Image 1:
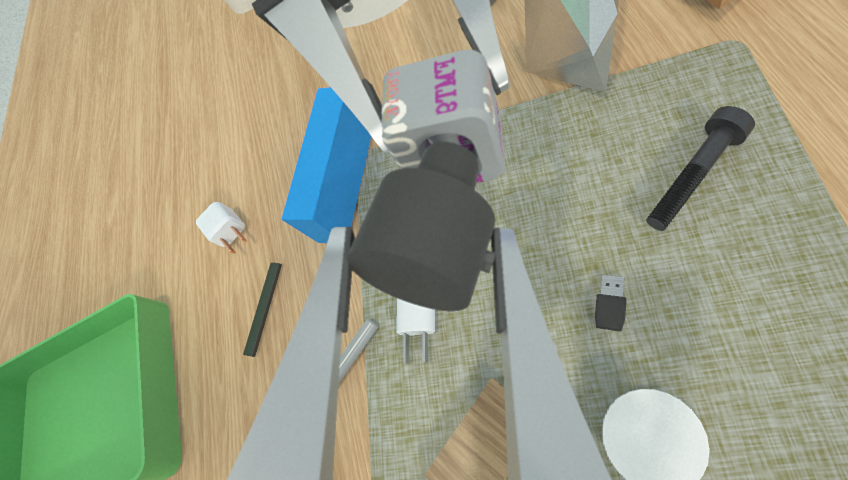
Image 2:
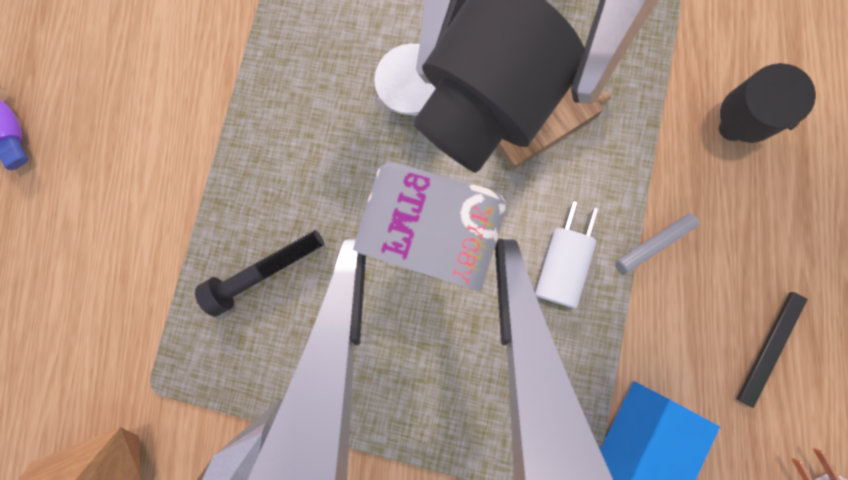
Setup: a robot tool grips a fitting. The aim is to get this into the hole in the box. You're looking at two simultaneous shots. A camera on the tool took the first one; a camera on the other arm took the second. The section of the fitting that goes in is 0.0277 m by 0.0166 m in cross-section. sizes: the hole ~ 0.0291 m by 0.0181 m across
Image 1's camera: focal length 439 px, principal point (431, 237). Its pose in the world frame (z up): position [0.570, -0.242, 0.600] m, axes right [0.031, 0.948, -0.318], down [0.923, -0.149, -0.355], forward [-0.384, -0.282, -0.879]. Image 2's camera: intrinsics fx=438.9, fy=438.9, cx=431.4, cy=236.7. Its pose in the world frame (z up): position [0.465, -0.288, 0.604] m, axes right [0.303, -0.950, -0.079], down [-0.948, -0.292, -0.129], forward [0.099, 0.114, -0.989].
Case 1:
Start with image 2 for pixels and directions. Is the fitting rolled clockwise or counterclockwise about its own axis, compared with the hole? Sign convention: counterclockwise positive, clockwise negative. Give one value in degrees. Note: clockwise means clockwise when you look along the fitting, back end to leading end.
-18
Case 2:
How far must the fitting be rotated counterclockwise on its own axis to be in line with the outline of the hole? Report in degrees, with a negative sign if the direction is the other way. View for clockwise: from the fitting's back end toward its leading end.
+18
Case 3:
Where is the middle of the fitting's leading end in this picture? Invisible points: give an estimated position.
(445, 150)
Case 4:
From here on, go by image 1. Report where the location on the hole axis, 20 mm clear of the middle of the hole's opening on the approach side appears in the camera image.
(453, 214)
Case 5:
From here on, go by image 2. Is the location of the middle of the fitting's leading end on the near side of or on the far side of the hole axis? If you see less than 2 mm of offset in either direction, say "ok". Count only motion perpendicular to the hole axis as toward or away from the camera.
near side
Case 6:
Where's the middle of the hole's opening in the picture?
(445, 191)
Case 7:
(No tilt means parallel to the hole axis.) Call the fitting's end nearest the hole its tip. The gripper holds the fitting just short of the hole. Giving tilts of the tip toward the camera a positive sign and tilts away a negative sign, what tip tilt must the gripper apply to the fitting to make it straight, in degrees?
+10°
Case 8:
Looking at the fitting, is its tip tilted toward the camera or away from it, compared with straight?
away
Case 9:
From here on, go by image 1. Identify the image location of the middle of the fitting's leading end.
(451, 169)
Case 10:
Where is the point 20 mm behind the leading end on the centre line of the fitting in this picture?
(429, 226)
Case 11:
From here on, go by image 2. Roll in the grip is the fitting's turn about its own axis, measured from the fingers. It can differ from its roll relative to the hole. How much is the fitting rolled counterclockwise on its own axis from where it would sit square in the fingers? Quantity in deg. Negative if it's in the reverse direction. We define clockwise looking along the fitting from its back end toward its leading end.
0
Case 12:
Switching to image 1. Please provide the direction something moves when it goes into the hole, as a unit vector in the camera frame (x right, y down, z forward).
[-0.02, -0.91, 0.41]
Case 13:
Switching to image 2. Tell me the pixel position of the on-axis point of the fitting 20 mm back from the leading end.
(489, 88)
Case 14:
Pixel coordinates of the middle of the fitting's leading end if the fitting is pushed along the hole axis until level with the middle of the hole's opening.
(435, 182)
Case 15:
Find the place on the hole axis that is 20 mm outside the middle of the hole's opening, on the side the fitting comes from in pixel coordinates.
(465, 126)
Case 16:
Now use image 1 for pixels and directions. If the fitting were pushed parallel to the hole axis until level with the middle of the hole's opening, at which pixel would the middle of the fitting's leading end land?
(450, 144)
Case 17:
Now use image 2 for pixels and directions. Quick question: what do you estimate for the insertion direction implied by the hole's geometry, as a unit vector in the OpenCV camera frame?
[-0.30, 0.95, -0.06]
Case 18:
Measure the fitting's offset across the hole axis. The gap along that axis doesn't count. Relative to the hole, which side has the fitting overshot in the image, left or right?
Left
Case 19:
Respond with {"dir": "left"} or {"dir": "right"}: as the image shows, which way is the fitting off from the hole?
{"dir": "left"}
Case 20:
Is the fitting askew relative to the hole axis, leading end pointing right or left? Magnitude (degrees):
18° left
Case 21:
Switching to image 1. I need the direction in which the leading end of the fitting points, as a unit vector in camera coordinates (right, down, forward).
[0.33, -0.86, 0.40]
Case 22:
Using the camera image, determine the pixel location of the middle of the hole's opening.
(451, 160)
